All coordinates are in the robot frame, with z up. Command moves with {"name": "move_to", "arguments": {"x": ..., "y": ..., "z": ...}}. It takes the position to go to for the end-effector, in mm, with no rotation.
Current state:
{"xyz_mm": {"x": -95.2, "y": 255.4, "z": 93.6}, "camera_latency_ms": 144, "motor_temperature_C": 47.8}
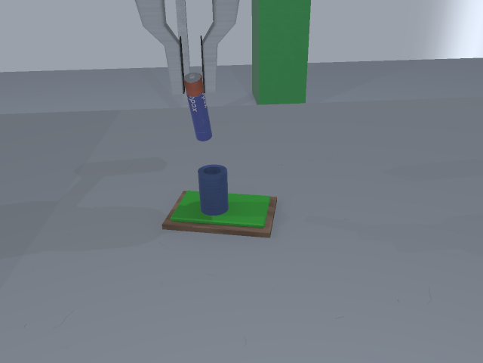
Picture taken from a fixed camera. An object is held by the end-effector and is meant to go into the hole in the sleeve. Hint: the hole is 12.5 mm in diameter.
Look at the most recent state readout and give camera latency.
144 ms
